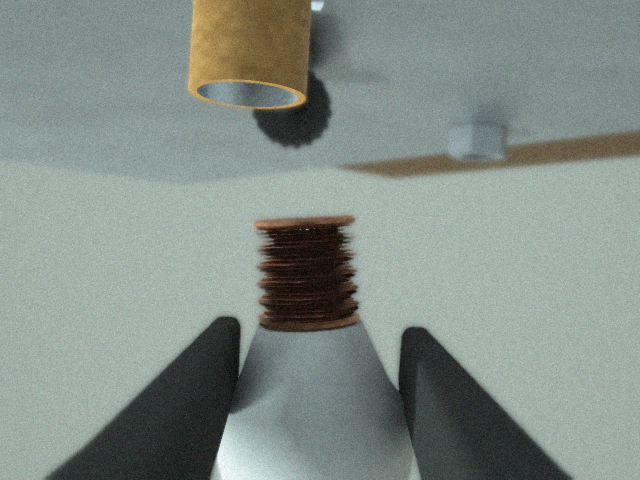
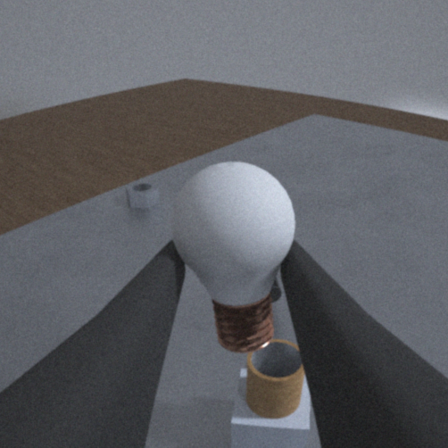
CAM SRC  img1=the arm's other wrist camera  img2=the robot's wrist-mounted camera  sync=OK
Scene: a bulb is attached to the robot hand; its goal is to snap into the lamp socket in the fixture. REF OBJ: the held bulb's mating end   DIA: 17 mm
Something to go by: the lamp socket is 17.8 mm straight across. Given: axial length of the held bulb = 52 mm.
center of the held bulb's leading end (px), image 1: [304, 217]
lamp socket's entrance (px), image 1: [247, 95]
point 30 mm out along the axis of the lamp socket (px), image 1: [237, 264]
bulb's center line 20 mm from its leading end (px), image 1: [310, 341]
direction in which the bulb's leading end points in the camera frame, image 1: [-0.05, -1.00, -0.05]
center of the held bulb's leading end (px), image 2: [245, 336]
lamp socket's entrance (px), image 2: [276, 359]
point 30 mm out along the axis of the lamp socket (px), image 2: [282, 291]
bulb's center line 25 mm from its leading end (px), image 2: [237, 263]
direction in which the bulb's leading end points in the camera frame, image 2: [0.10, 0.94, 0.31]
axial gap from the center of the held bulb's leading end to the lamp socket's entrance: 22.0 mm
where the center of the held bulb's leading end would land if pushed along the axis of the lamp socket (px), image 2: [244, 384]
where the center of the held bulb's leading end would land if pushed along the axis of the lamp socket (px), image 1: [312, 81]

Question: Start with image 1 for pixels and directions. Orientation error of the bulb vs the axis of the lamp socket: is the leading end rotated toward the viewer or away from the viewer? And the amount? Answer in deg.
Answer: toward, 5 degrees

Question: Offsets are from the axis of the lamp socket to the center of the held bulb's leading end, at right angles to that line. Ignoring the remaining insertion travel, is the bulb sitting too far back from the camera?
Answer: No.

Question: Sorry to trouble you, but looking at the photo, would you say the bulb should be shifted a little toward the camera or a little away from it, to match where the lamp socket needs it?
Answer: away

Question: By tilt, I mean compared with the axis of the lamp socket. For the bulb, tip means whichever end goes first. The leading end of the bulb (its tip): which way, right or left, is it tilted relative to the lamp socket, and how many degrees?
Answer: Left, 6°

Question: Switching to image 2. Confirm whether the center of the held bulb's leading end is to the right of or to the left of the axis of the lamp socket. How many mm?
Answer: left, 10.3 mm

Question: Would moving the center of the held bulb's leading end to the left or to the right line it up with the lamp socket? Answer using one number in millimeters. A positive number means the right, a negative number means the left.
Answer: 10.3

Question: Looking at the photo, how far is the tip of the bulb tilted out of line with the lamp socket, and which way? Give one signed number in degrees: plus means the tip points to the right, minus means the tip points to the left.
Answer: 6°
